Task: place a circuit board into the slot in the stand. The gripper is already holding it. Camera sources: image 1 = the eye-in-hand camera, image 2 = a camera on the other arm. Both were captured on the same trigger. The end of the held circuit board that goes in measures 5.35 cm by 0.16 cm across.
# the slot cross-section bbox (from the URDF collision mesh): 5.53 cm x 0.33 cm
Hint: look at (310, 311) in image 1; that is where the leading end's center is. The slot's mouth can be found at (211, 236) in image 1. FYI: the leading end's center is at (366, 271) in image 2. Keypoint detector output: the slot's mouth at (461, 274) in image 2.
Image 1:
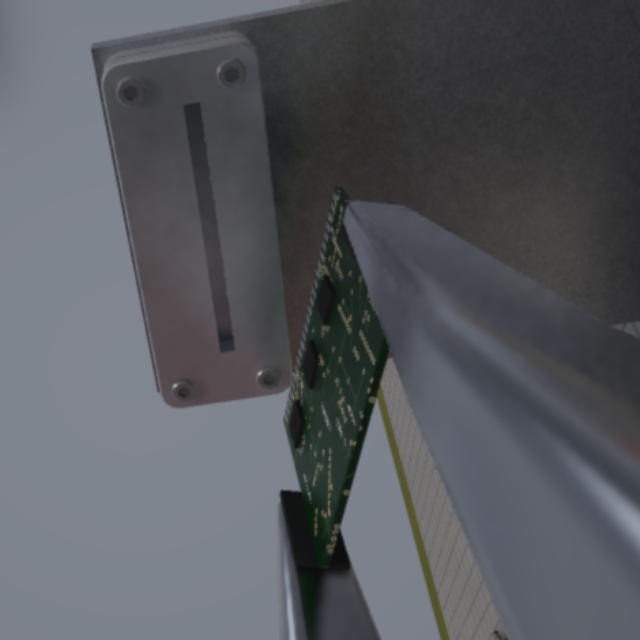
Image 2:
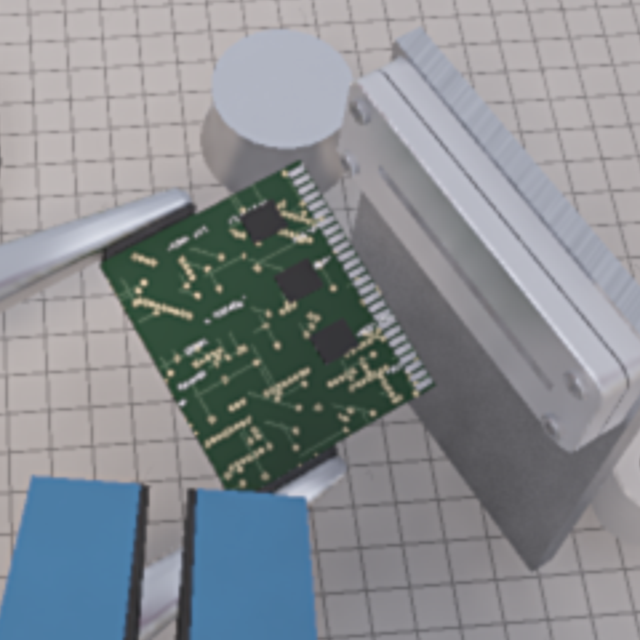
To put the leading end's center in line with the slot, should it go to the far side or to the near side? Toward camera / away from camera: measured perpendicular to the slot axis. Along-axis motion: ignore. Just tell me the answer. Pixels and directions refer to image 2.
near side
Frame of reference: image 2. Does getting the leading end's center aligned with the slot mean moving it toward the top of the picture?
no
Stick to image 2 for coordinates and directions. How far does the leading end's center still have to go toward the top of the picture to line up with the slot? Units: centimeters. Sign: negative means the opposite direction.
-0.95
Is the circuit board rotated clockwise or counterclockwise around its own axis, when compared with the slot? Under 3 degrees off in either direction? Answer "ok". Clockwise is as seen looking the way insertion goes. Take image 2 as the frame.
clockwise
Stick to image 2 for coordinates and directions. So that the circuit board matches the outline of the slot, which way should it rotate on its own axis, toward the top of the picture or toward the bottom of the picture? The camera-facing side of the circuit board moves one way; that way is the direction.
up
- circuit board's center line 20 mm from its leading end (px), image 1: (328, 358)
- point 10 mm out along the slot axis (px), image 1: (214, 255)
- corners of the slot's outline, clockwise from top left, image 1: (183, 104), (200, 101), (235, 350), (220, 352)
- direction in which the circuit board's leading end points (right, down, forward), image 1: [0.01, -0.49, 0.87]
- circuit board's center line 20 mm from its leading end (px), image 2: (284, 316)
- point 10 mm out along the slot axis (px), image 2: (419, 298)
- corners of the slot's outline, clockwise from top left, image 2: (379, 163), (553, 384), (549, 392), (377, 172)
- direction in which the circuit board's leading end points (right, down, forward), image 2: [0.86, -0.44, 0.28]
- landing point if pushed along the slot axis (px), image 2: (399, 253)
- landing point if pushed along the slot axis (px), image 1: (304, 294)
